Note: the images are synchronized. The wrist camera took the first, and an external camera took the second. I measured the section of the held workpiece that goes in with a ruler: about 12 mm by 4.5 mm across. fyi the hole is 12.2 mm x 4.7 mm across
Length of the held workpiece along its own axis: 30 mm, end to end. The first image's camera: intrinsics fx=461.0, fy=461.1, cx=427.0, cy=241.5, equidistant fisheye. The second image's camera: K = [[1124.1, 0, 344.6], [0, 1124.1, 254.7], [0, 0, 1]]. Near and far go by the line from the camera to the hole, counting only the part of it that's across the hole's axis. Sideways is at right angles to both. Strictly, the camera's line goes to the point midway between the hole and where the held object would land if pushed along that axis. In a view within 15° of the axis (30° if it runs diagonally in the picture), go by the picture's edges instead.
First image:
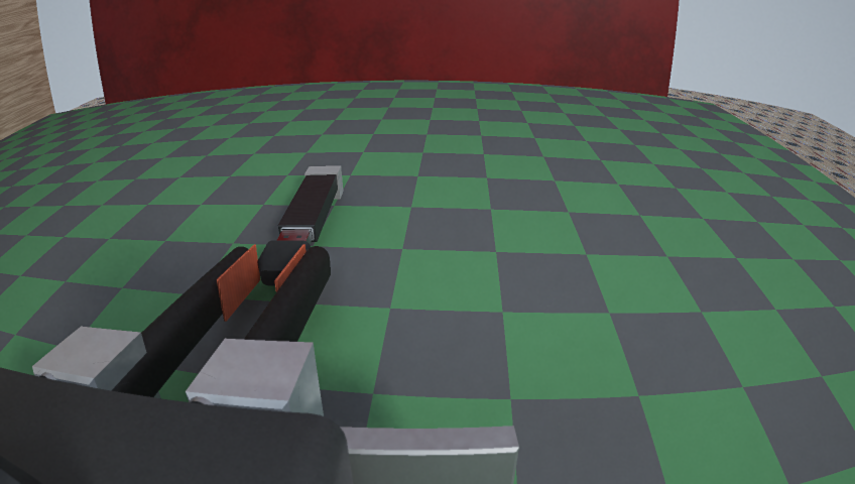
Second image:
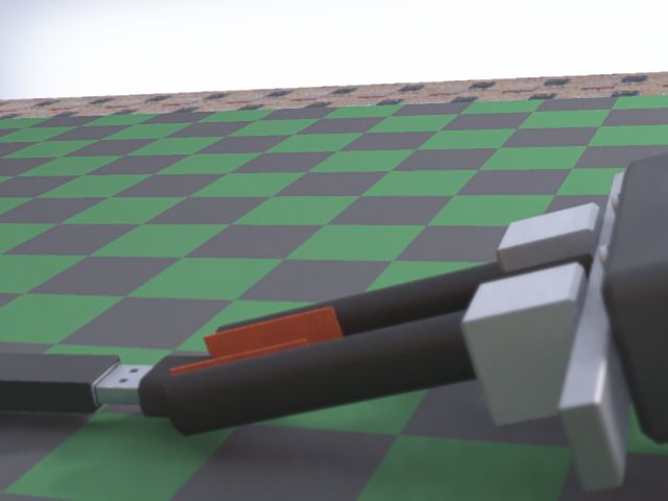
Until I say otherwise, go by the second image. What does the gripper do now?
It's lined up and straight, so guide it straight in.
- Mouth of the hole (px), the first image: [297, 234]
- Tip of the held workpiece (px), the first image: [297, 234]
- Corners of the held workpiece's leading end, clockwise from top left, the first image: [282, 229], [310, 229], [312, 239], [283, 239]
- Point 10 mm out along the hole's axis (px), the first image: [291, 247]
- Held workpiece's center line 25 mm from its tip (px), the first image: [280, 270]
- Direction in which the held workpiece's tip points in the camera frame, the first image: [0.00, -0.51, 0.86]
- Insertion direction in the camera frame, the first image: [-0.01, -0.52, 0.86]
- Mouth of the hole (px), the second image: [107, 383]
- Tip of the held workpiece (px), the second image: [108, 383]
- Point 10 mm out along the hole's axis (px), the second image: [146, 385]
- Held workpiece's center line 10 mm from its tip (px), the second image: [147, 385]
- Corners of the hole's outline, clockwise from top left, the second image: [93, 385], [118, 363], [121, 382], [96, 404]
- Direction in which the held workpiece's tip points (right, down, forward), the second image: [-0.95, 0.01, 0.30]
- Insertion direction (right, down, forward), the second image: [-0.96, 0.01, 0.30]
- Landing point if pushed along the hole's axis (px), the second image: [107, 383]
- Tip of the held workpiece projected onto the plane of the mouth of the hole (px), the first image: [297, 234]
